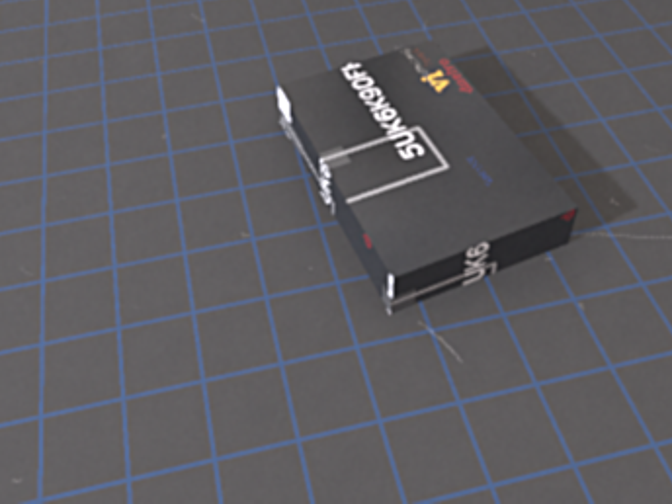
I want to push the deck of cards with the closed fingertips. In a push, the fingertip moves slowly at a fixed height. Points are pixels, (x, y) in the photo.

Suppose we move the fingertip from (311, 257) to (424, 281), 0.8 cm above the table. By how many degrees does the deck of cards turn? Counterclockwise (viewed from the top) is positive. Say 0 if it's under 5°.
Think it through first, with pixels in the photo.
In the photo, it goes mostly right.
The center of mass is at (414, 159).
The push's line passes below the center of mass.
Pushing right, below the center of mass, turns it counterclockwise.
Answer: 27
